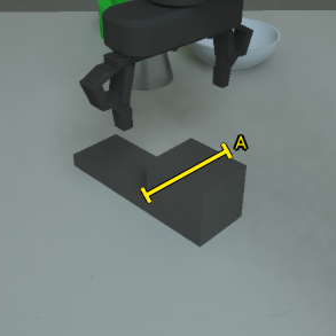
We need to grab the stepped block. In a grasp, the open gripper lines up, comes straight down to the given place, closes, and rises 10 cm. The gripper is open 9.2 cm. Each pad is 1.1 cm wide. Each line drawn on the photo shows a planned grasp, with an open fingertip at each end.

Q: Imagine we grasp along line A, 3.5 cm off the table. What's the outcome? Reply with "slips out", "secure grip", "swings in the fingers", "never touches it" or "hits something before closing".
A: secure grip
